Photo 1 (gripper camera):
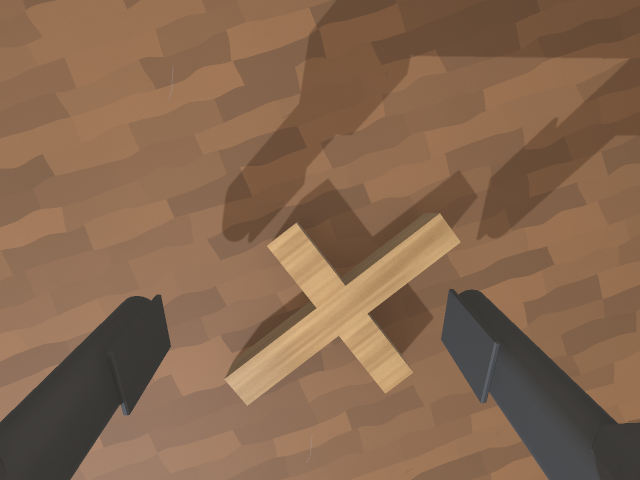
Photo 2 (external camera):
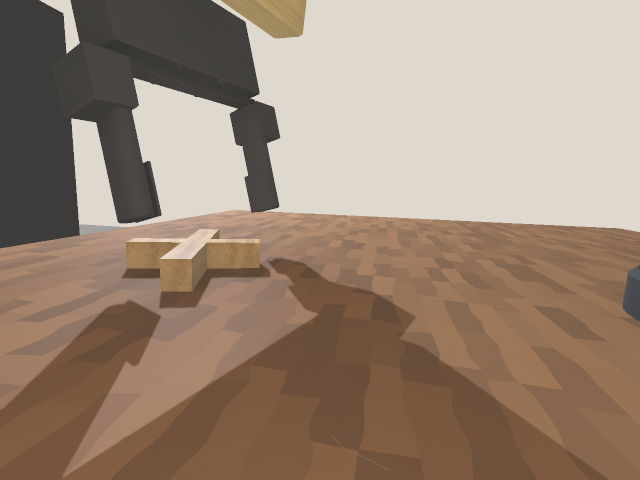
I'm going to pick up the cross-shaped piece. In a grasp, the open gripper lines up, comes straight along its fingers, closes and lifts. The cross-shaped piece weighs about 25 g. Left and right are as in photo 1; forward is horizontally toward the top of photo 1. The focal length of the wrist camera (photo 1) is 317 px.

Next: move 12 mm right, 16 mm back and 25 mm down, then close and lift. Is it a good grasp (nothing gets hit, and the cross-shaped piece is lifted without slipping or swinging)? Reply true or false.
true

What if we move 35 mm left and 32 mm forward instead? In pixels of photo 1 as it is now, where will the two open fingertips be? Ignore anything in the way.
(55, 227) and (348, 224)

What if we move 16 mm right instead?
(214, 320) and (488, 314)

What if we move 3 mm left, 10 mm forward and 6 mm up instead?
(147, 295) and (443, 289)

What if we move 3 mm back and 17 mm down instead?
(186, 314) and (425, 309)

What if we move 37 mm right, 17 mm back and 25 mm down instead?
(281, 338) and (499, 333)

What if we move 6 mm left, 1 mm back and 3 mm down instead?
(151, 320) and (423, 314)
